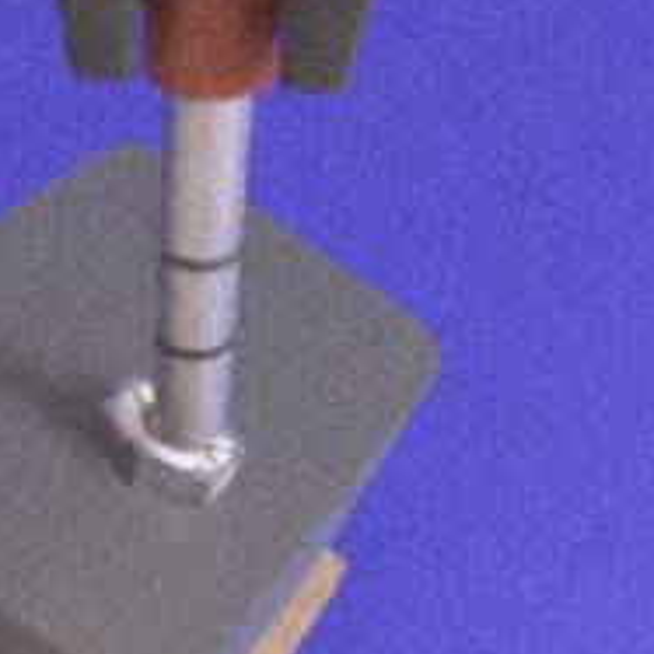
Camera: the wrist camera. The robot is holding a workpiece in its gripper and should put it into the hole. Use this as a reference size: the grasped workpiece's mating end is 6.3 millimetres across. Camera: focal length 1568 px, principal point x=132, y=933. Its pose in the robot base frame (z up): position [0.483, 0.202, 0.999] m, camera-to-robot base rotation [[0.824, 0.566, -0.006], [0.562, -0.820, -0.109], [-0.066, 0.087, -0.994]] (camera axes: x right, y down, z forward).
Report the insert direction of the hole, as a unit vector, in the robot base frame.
[0.00, -0.75, -0.66]
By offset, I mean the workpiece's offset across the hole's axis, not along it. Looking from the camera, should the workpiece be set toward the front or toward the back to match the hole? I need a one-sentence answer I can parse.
It should be set toward the back.
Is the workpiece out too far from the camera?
No
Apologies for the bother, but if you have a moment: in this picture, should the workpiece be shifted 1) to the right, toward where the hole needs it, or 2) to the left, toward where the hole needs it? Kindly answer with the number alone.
2
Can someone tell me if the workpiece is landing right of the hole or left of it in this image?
It's landing right of it.
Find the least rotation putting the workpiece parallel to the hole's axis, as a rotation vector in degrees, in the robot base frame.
[-8, 13, -14]
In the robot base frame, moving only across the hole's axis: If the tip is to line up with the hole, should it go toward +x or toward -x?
-x
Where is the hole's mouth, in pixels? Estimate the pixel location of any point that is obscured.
x=175, y=428
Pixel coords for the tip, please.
x=187, y=435
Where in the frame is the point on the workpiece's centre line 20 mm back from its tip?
x=201, y=207
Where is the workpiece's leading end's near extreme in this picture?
x=180, y=450
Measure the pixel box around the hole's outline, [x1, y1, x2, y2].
[140, 402, 209, 454]
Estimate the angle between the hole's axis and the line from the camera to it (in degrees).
58
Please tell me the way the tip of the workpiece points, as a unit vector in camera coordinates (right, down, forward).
[-0.03, 0.62, 0.78]
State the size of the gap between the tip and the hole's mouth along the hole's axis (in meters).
0.0018
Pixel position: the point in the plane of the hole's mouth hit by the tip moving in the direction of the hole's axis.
x=178, y=451
